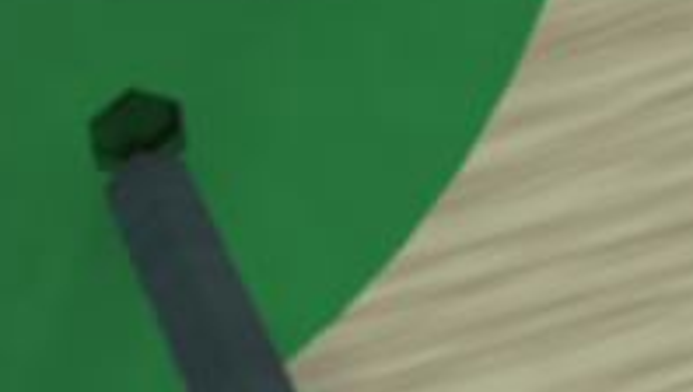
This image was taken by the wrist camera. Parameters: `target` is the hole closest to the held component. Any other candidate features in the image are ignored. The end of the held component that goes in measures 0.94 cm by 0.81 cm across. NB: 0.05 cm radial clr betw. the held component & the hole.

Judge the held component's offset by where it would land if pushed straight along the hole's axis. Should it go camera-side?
Yes.
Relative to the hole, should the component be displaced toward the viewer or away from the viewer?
Toward the viewer
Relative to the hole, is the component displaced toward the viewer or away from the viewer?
Away from the viewer
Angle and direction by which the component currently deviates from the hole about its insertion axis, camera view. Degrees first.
7° counterclockwise
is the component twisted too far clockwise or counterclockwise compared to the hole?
counterclockwise
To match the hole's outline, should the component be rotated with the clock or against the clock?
with
